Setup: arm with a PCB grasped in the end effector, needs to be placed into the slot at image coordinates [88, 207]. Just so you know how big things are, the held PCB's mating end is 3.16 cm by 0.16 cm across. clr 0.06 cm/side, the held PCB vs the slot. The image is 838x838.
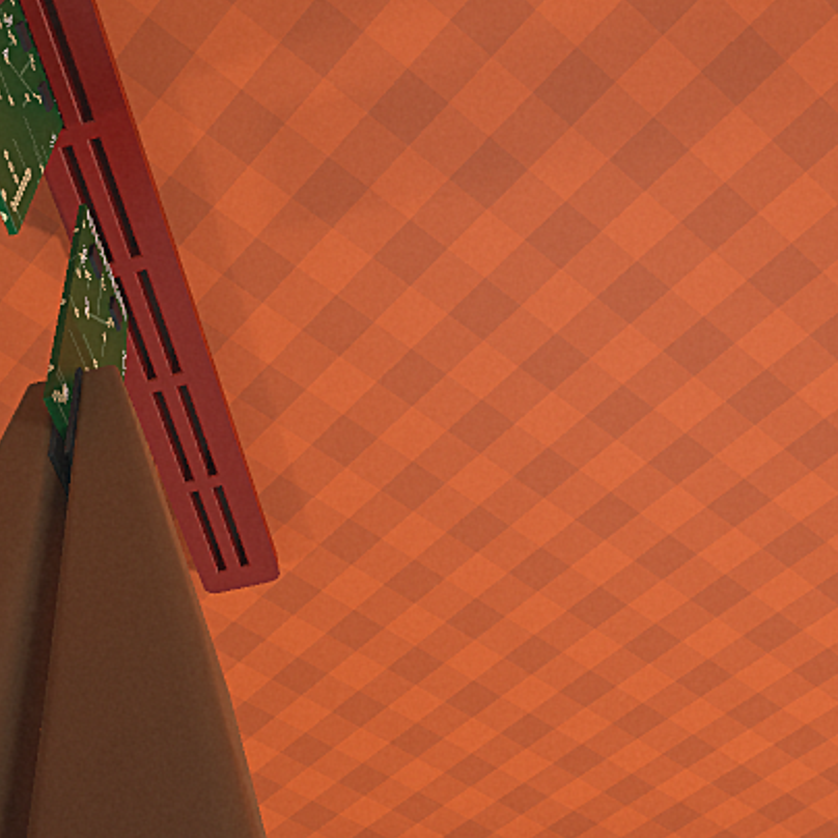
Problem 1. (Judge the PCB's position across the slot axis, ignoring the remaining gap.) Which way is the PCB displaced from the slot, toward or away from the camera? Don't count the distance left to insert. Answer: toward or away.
away
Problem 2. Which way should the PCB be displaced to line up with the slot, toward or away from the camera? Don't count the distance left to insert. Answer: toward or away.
toward
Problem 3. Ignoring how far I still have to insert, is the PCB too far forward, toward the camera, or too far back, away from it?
It's too far back.
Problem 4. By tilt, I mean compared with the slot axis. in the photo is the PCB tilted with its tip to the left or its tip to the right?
left
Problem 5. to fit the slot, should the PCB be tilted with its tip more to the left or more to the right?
right
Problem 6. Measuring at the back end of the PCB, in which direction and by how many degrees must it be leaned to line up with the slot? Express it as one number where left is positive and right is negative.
+2°
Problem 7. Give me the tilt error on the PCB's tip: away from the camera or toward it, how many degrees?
Toward the camera, 4°
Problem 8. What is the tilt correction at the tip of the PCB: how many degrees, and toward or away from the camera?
4° away from the camera
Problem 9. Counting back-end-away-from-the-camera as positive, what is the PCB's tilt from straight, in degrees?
4 degrees
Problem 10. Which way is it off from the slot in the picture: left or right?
Right
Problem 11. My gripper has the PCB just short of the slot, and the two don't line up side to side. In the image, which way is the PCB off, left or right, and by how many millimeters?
Right, 6.5 mm
